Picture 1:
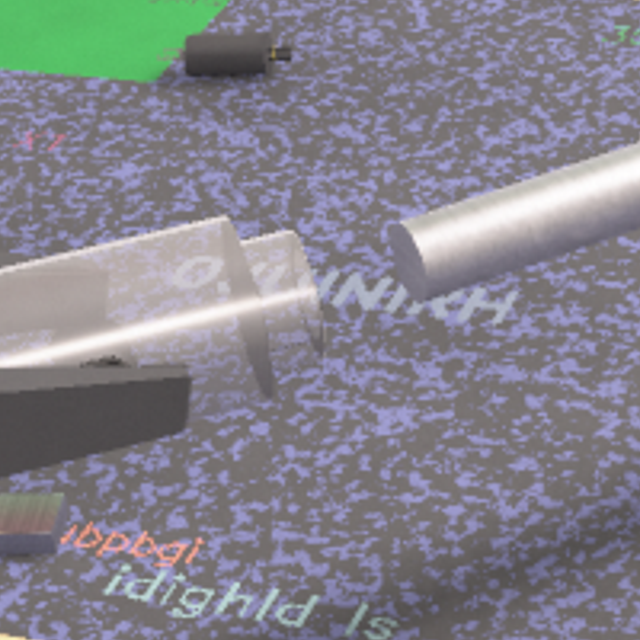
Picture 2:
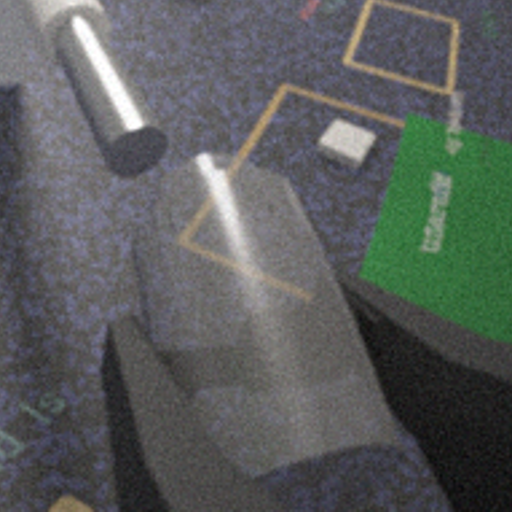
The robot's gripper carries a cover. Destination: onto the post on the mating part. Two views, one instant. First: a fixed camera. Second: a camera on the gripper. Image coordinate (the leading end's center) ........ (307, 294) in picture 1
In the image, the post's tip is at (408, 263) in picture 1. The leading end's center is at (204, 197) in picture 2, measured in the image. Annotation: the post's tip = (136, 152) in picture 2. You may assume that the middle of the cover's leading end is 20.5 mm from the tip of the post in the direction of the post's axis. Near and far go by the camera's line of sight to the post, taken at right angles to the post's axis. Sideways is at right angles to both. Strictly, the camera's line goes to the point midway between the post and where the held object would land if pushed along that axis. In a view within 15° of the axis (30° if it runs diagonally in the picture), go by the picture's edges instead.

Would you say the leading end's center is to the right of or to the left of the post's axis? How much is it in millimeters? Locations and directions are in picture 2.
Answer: Right, 7.2 mm
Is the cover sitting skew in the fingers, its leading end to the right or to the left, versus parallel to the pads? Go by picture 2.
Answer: Right
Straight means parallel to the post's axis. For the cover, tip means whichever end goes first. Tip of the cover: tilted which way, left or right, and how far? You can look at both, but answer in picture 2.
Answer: 8° to the right
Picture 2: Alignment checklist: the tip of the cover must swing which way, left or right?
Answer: left
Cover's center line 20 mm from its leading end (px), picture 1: (184, 324)
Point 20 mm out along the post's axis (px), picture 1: (297, 300)
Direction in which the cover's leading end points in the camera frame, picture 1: [0.95, -0.26, 0.15]
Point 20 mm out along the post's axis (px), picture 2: (169, 217)
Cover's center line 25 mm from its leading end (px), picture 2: (236, 299)
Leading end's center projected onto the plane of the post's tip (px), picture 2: (167, 132)
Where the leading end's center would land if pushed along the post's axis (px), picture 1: (422, 256)
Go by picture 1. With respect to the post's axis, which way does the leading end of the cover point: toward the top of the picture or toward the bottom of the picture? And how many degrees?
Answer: Down, 5 degrees
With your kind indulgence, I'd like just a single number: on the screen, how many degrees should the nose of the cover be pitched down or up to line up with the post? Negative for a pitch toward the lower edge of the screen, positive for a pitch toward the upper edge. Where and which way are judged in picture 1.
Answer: +5°
